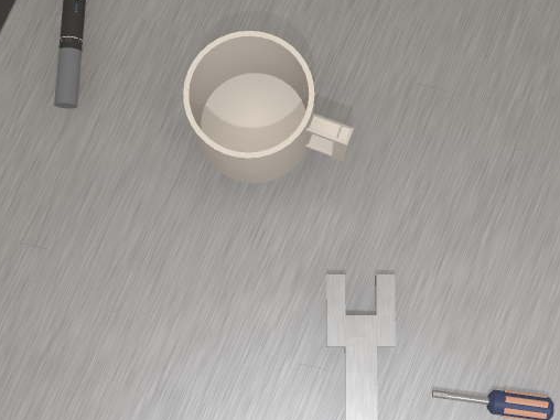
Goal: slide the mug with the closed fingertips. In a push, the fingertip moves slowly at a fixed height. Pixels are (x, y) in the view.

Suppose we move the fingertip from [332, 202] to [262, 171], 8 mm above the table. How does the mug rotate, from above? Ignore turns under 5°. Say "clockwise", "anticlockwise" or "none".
clockwise
